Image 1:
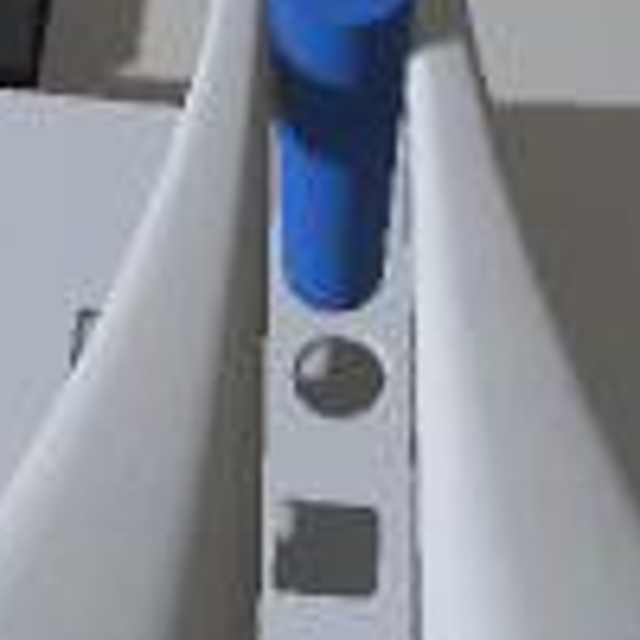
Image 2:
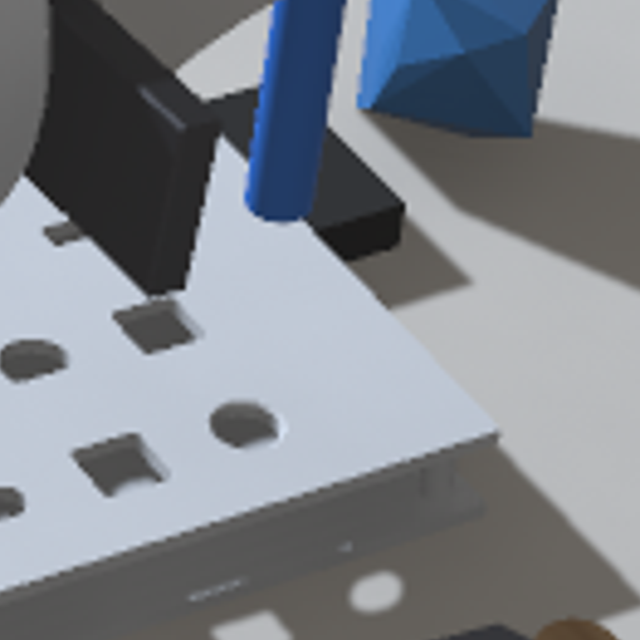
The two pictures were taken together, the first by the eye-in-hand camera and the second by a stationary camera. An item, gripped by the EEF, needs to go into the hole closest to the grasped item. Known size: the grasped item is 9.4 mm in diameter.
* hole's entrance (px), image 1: (342, 374)
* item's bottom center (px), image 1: (333, 268)
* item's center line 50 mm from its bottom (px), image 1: (340, 45)
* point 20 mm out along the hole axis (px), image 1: (340, 326)
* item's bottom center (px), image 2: (278, 201)
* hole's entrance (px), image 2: (247, 425)
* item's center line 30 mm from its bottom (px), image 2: (307, 16)
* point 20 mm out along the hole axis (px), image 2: (263, 312)
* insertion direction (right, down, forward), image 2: [-0.02, 0.71, 0.71]
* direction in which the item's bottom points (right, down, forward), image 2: [-0.03, 0.70, 0.72]
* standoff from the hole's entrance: 38.3 mm
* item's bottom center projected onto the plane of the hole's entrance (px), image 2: (247, 421)
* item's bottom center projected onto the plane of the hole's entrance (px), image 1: (336, 371)
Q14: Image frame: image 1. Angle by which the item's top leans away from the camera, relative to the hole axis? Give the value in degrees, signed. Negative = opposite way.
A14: 0
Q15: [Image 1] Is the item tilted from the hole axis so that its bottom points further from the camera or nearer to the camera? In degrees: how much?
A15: 0°
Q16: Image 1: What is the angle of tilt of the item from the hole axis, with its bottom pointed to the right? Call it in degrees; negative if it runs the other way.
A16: -1
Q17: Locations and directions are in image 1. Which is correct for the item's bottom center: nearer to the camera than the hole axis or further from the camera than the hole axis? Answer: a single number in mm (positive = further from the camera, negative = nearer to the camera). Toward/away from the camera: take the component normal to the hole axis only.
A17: 0.5
